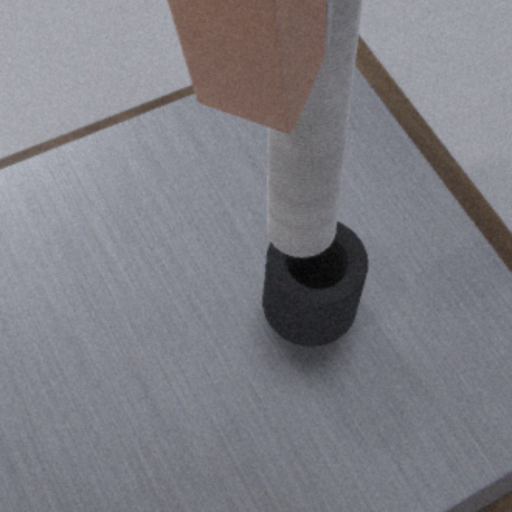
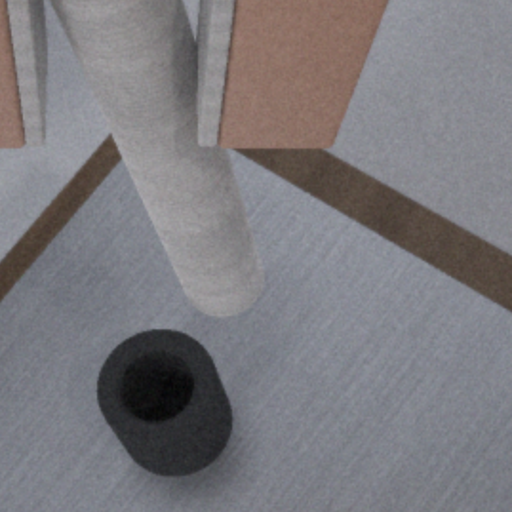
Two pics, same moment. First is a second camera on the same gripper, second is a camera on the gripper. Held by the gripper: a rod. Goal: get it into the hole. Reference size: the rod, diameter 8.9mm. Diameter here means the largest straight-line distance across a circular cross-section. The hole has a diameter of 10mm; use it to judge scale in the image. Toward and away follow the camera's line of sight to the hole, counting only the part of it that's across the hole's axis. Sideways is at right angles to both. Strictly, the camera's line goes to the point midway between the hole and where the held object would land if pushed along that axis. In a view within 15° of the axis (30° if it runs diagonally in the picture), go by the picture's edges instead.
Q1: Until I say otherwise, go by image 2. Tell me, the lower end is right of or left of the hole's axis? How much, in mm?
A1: right, 12.4 mm

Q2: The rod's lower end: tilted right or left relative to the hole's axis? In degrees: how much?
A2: right, 1°

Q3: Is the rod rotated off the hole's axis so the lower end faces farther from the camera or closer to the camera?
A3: farther

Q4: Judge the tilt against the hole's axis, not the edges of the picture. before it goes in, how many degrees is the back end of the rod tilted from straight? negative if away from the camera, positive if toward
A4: +2°

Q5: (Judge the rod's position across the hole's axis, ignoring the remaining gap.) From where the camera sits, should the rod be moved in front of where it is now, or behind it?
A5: behind

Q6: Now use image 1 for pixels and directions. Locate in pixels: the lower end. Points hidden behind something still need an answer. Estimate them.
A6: (301, 228)

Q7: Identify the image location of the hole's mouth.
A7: (317, 259)

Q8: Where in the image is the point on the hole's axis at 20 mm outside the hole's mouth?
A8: (330, 191)

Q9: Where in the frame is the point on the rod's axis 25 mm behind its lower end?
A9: (309, 106)

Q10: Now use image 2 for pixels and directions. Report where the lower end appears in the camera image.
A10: (224, 280)

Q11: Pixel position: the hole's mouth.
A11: (156, 384)

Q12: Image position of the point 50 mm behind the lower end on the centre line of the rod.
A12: (124, 17)

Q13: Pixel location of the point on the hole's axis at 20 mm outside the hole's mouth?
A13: (124, 324)

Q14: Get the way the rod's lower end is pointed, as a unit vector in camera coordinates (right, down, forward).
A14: [0.22, 0.36, 0.91]

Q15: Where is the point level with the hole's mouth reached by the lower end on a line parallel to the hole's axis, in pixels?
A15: (256, 378)

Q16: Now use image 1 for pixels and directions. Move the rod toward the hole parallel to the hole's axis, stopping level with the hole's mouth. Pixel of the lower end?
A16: (286, 329)

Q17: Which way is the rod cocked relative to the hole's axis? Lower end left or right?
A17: right
